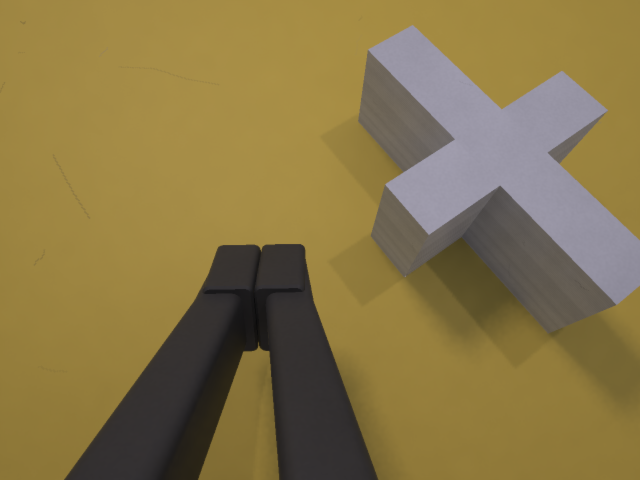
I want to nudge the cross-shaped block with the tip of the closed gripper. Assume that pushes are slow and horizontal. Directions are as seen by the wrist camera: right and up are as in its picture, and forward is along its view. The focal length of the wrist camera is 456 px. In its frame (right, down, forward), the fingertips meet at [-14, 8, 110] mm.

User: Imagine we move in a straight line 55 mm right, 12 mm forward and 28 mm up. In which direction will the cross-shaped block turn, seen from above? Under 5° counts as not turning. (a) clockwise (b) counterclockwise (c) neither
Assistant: c

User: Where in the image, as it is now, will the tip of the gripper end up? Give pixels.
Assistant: [474, 166]

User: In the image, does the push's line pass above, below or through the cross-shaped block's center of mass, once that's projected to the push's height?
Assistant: Through it
